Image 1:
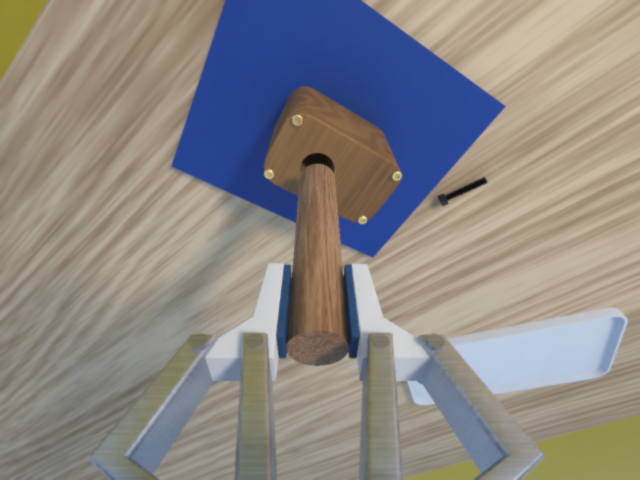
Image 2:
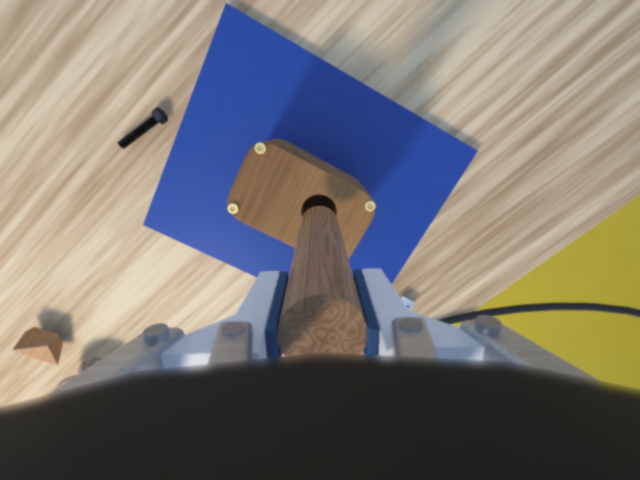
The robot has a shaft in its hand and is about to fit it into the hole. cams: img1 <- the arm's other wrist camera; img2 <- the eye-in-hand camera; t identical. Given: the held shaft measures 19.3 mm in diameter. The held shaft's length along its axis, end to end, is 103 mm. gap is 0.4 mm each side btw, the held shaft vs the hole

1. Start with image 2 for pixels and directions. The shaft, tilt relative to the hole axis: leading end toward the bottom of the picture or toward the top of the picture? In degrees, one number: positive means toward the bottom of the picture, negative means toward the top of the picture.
2
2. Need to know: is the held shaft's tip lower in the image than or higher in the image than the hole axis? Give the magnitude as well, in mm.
Lower, 2.1 mm
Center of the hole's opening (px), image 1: (317, 169)
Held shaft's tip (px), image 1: (317, 180)
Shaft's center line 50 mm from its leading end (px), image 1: (317, 239)
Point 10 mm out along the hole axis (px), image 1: (317, 176)
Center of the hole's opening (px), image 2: (318, 212)
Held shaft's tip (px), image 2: (319, 224)
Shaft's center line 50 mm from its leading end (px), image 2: (320, 256)
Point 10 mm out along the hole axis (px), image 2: (319, 216)
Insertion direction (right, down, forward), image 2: [-0.01, -0.31, 0.95]
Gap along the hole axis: 17.8 mm
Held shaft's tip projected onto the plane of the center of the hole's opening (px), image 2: (319, 216)
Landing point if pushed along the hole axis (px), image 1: (317, 165)
